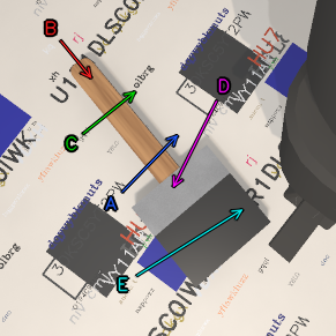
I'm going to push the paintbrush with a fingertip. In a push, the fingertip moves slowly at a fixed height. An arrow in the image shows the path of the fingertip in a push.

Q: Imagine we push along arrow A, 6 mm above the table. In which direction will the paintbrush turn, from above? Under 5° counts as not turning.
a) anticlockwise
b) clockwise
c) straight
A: b
